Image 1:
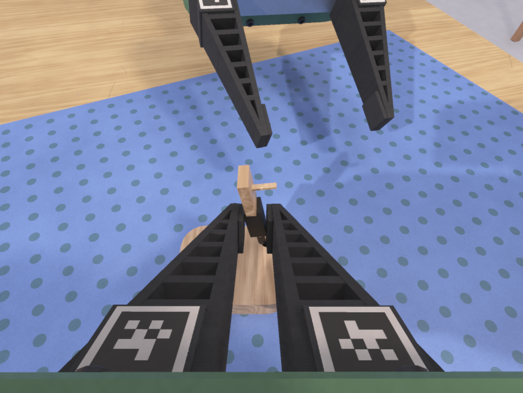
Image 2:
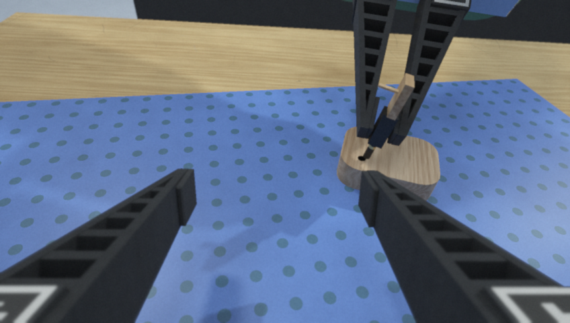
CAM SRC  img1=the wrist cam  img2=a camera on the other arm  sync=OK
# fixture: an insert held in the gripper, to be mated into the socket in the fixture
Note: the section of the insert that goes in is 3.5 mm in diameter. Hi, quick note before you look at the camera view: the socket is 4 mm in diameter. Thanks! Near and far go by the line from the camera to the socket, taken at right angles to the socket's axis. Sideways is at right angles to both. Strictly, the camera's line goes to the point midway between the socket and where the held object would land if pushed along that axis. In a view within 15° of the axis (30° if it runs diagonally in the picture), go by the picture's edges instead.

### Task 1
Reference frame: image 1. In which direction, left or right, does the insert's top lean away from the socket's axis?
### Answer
Left
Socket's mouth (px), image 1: (266, 243)
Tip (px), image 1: (262, 241)
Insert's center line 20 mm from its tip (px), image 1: (254, 216)
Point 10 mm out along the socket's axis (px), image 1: (266, 231)
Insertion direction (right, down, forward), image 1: [-0.02, 0.60, 0.80]
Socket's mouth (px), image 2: (361, 158)
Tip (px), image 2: (366, 156)
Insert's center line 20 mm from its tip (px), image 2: (383, 126)
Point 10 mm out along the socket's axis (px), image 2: (366, 142)
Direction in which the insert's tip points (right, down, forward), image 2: [-0.22, 0.68, 0.70]
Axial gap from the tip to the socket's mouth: 2 mm
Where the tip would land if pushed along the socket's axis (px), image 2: (365, 159)
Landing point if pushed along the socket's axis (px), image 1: (261, 242)
